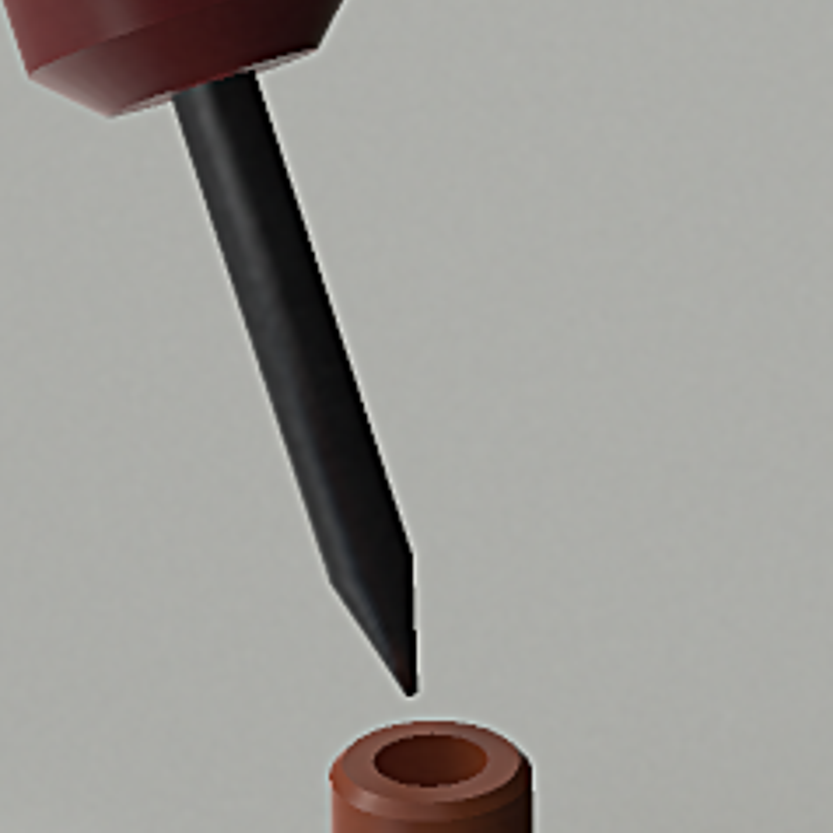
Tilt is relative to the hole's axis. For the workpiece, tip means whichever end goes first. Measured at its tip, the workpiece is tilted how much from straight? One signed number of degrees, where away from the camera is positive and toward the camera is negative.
-9°
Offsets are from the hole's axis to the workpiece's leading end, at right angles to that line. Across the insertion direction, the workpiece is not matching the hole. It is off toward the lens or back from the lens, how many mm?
Back from the lens, 2.5 mm.
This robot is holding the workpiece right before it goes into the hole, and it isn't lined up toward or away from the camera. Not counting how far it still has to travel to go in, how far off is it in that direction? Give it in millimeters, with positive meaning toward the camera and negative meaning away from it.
-2.5 mm
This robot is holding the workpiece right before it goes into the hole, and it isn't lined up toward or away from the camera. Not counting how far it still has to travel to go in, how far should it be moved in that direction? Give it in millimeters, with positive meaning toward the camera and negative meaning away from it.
+2.5 mm
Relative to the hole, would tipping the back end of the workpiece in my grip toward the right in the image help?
Yes
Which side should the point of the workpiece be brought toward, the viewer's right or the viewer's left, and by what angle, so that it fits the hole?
The viewer's left, 17°
